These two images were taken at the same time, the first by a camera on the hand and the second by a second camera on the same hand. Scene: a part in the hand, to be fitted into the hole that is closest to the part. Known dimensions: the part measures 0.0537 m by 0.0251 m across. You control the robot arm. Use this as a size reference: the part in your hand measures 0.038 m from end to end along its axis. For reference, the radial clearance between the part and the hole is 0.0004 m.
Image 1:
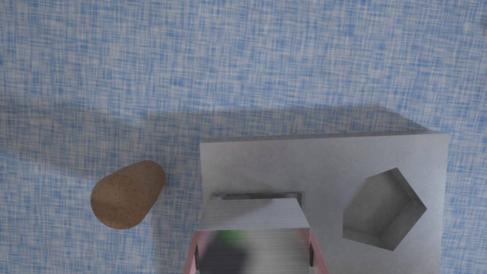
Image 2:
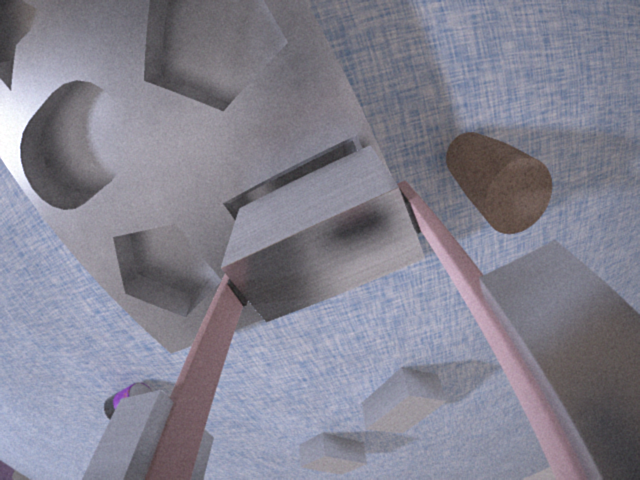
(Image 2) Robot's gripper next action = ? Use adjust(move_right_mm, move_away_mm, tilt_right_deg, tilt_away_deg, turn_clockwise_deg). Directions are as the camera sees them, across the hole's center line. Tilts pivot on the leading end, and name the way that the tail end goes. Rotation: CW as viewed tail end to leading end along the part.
adjust(-4.9, 1.1, 0, 0, -1)
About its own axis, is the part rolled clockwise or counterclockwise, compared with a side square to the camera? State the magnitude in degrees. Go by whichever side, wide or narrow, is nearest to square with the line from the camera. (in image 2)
counterclockwise, 20.3°
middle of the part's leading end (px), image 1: (251, 218)
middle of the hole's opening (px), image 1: (259, 215)
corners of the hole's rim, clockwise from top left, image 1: (215, 197), (302, 194), (302, 232), (217, 236)
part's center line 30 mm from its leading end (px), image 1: (253, 244)
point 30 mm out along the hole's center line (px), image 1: (262, 239)
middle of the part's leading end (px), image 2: (317, 204)
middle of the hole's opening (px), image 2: (304, 200)
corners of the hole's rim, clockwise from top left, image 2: (229, 205), (353, 142), (379, 197), (262, 252)
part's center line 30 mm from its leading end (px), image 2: (322, 248)
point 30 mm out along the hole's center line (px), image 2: (306, 241)
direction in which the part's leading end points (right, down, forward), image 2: [-0.06, -0.53, 0.84]
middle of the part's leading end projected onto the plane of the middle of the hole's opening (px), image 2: (316, 197)
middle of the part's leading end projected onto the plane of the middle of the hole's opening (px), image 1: (251, 214)
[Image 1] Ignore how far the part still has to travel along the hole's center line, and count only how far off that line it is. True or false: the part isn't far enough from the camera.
True
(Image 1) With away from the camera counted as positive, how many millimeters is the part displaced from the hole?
-1.2 mm
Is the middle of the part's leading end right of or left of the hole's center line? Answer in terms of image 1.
left
